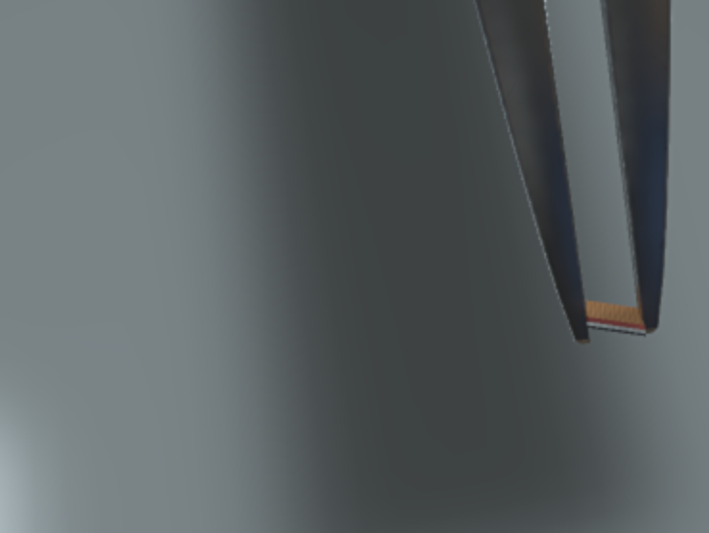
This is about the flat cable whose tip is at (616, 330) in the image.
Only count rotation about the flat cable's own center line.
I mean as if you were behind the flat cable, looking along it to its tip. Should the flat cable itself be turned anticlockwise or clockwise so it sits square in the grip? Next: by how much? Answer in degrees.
Clockwise, 17.9°
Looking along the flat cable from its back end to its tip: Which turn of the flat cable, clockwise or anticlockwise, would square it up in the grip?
Clockwise
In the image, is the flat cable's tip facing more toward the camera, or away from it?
Toward
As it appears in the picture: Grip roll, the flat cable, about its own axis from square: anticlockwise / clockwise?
Clockwise
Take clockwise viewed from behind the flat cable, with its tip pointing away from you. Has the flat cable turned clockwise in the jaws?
No
